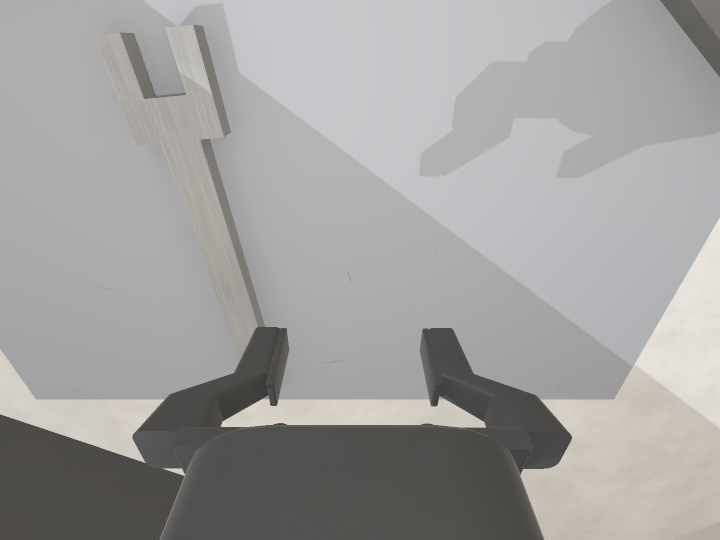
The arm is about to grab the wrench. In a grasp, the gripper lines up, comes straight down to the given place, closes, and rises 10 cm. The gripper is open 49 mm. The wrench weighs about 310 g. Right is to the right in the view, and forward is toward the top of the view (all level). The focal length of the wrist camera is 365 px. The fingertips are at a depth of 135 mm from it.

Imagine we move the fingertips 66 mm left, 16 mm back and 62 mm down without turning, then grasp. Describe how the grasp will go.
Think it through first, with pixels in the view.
Open fingertips: (186, 280) and (278, 281)
Their height above the table: 6 mm
Way in: clear.
The fingers overlap it by 4 mm from their tips.
Width at the pads: 17 mm
Once gripped, the pads press on it about 5° from head-on.
Weight: about 310 g
Center of mass: (220, 247), 20 mm horizontally from the middle of where it's gripped
The pads can hold that.
Answer: It's held firmly, and lifts cleanly.

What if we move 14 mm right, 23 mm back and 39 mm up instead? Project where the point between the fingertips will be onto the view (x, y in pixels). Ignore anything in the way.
(398, 479)

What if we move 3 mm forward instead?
(354, 332)

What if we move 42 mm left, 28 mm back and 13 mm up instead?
(246, 417)

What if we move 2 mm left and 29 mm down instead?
(351, 292)

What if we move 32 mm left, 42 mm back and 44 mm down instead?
(295, 341)

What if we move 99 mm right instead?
(622, 337)

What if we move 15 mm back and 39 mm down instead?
(355, 305)

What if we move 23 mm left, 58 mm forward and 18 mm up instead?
(256, 212)
